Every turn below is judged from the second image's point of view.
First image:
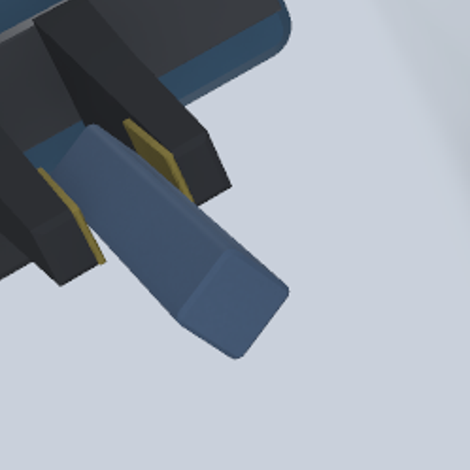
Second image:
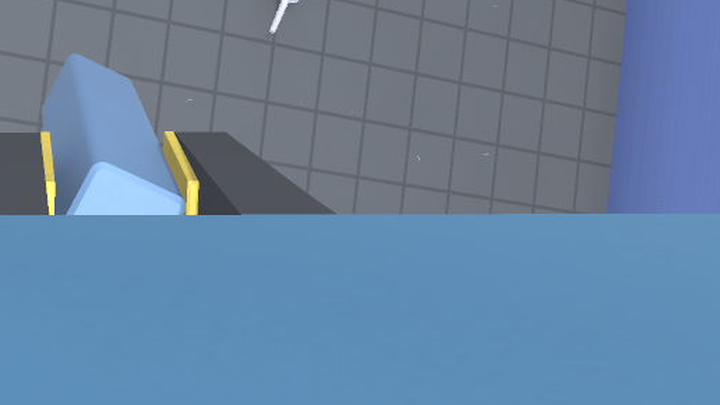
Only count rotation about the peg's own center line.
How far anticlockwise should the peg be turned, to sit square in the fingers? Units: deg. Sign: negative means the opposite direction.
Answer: 26
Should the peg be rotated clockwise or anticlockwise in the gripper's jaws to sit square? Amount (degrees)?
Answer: Anticlockwise, 26°
